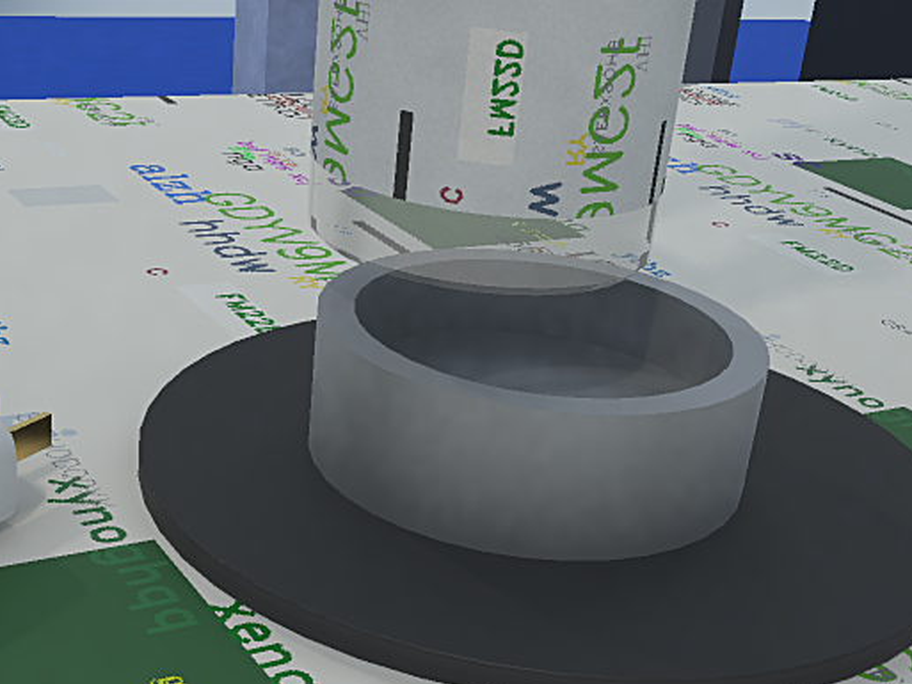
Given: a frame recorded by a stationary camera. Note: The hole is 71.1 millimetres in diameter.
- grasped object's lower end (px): (478, 238)
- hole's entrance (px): (544, 321)
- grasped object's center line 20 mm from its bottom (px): (490, 132)
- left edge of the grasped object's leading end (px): (318, 218)
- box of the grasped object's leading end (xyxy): [316, 191, 639, 295]
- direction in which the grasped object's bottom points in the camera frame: [-0.11, 0.88, 0.47]
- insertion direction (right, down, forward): [-0.11, 0.88, 0.47]
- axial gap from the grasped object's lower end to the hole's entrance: 11.4 mm
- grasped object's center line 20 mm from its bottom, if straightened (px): (490, 132)
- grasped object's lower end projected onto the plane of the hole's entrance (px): (471, 296)
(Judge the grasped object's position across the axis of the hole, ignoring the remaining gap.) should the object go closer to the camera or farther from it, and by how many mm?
closer to the camera, 9.0 mm
